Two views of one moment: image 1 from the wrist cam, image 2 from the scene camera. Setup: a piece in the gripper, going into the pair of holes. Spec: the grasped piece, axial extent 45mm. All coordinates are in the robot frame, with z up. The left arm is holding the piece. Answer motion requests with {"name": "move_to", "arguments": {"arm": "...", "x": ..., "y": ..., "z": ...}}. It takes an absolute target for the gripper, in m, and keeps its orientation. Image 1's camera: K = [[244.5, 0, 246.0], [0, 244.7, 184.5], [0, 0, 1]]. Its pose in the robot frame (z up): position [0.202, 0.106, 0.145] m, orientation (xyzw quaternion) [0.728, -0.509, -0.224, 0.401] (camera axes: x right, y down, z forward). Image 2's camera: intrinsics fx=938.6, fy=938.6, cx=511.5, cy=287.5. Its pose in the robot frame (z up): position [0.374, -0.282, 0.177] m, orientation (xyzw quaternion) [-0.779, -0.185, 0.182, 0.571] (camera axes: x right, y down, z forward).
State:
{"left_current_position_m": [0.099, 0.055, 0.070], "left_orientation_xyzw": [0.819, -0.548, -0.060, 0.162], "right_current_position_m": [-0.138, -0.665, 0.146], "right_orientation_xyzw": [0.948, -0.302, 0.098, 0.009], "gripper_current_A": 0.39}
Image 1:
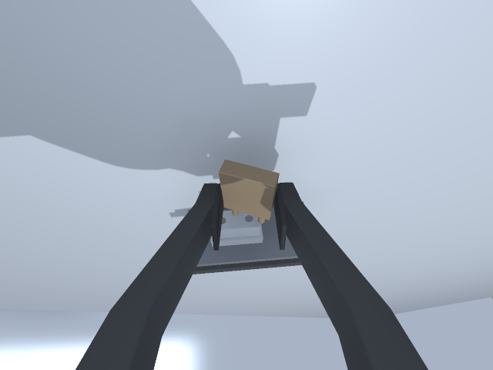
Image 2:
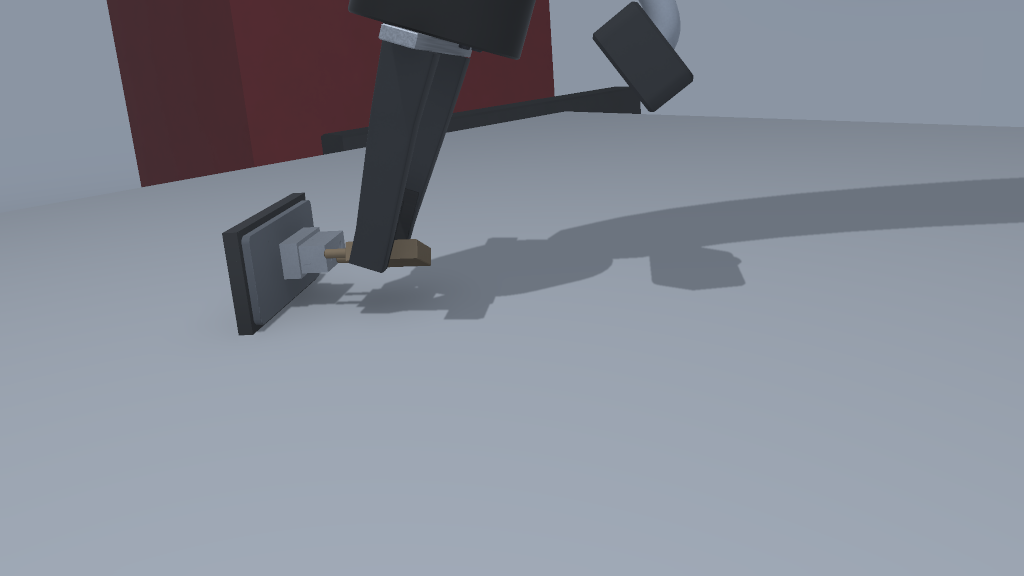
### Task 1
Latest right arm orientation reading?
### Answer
[0.948, -0.302, 0.098, 0.009]
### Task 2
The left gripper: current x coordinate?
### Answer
0.099 m
